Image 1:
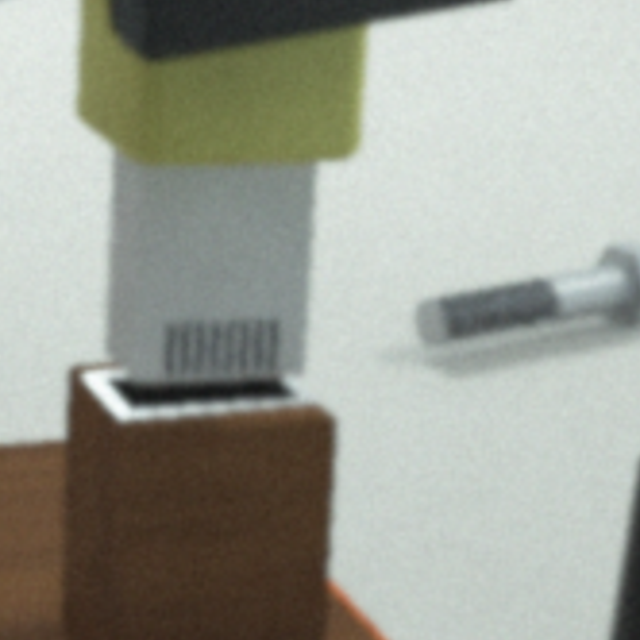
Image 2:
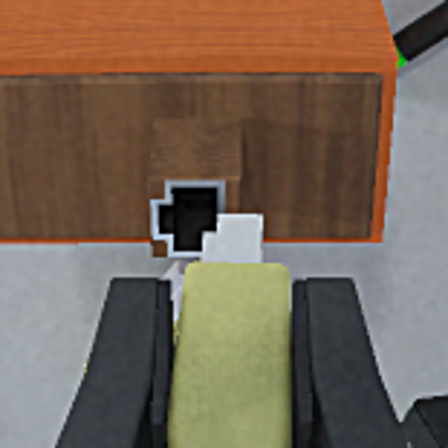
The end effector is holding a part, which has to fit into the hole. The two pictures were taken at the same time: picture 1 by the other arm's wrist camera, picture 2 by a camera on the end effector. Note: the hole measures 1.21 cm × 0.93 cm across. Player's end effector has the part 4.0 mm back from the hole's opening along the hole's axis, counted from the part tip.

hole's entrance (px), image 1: (200, 388)
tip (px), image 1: (203, 366)
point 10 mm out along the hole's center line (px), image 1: (205, 247)
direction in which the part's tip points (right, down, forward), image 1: [-0.04, 0.95, 0.31]
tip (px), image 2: (240, 245)
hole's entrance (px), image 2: (195, 219)
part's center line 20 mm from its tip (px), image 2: (236, 326)
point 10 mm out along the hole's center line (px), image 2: (193, 257)
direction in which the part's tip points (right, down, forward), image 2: [0.03, -0.58, 0.81]
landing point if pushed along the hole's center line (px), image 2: (240, 230)
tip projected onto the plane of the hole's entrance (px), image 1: (201, 424)
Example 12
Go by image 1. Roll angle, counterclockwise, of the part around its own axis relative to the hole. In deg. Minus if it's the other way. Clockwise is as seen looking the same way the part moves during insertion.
0
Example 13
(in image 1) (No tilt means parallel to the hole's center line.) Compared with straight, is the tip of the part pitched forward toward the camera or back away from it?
The tip is pitched forward toward the camera.
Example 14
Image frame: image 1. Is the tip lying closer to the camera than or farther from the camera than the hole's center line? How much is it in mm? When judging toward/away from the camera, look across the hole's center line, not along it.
7.2 mm closer
